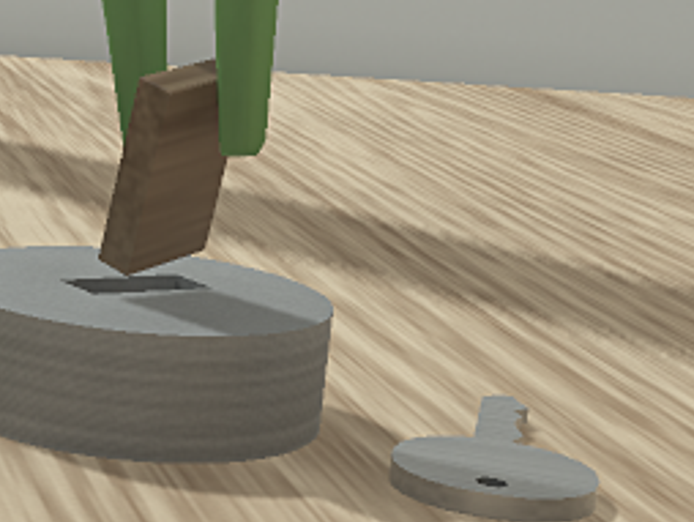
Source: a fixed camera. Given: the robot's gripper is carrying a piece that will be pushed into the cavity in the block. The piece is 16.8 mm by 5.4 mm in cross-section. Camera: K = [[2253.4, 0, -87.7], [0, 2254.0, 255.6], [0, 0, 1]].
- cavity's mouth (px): (136, 284)
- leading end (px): (151, 255)
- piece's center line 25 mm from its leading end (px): (190, 92)
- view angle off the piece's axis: 64.3°
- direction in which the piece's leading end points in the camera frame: [-0.16, 0.88, 0.45]
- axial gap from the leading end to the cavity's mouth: 4.9 mm
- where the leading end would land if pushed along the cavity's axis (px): (148, 290)
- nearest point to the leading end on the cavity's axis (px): (139, 250)
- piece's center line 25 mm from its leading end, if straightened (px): (169, 77)
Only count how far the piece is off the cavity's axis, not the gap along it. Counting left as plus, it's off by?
-1.7 mm
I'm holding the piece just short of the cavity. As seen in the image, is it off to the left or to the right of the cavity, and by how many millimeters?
To the right, 1.7 mm
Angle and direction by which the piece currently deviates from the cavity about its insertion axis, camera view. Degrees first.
16.3° counterclockwise
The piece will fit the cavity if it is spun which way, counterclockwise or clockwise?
clockwise
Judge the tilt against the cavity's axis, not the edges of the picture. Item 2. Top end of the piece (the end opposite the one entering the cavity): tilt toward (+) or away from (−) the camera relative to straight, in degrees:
14.6°
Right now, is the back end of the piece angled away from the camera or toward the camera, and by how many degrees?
Toward the camera, 14.6 degrees
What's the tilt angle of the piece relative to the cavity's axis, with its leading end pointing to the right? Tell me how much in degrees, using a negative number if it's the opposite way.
-7.1
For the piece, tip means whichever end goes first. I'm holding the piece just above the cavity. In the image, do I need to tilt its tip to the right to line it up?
Yes
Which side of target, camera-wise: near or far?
Near.
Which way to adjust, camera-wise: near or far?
Far.
